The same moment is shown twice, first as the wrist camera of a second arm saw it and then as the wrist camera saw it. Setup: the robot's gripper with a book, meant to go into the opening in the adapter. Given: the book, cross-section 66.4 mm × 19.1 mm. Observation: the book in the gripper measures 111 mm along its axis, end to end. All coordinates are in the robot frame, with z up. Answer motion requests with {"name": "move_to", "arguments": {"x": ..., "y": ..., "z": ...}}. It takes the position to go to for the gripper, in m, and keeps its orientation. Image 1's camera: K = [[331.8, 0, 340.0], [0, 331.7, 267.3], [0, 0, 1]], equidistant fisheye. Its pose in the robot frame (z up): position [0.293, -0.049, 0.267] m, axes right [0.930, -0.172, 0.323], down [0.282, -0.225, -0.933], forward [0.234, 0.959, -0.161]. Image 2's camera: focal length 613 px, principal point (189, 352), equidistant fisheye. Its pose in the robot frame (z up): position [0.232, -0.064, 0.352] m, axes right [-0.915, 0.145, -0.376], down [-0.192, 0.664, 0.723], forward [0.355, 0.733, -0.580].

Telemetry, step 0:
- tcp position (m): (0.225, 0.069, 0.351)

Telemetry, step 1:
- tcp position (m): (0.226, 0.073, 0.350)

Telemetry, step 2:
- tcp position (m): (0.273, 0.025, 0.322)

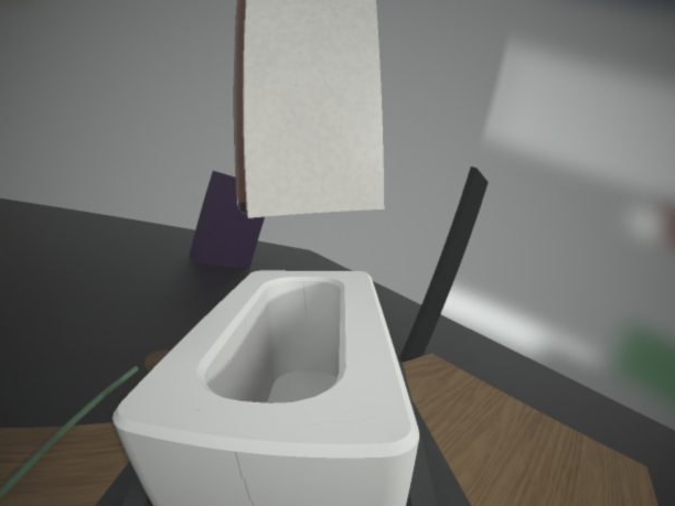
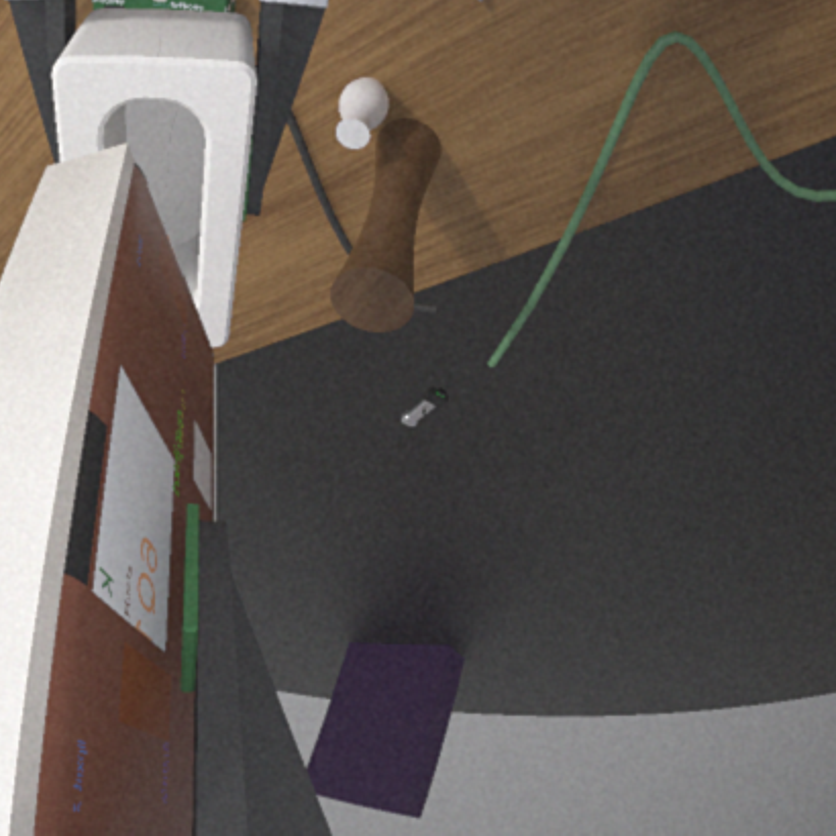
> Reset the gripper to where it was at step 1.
{"name": "move_to", "arguments": {"x": 0.226, "y": 0.073, "z": 0.350}}
